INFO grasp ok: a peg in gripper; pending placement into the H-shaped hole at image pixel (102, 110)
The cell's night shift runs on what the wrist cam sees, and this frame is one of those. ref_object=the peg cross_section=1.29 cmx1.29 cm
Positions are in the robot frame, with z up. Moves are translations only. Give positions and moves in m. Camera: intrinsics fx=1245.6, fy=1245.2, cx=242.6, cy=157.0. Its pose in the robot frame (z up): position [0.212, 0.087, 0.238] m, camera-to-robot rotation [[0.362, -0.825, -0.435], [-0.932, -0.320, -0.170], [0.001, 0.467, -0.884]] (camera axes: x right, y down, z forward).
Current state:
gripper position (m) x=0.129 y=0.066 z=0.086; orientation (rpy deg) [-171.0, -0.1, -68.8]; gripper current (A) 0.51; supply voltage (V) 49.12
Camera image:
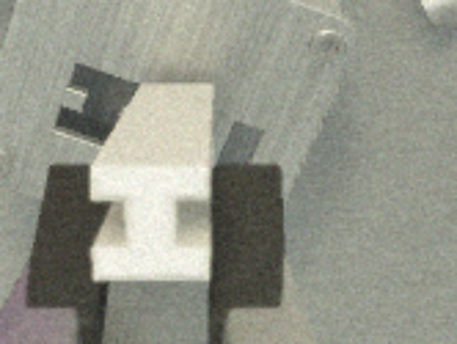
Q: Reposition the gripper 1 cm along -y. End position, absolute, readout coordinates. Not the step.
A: x=0.129 y=0.056 z=0.086
